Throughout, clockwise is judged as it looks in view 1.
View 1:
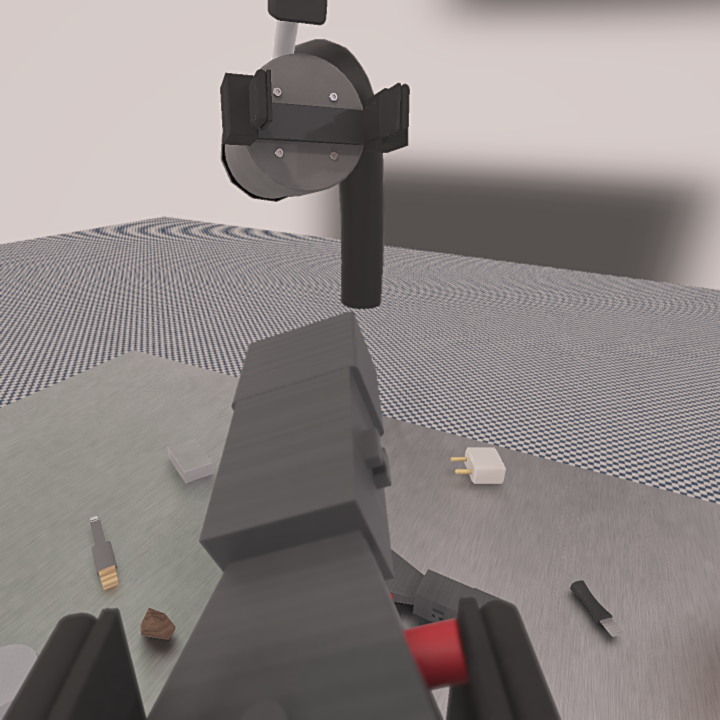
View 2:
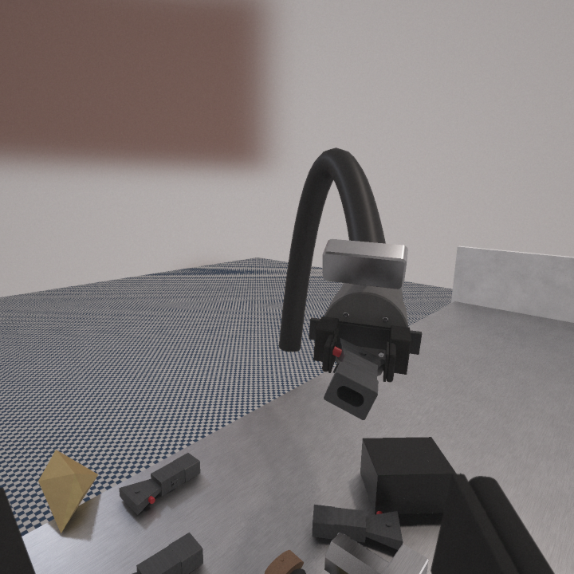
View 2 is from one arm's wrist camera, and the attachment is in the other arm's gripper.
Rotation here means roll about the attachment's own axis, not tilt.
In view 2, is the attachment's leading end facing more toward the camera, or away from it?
toward

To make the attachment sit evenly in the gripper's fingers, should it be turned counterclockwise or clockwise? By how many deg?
19 degrees clockwise

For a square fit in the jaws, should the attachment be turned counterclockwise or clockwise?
clockwise
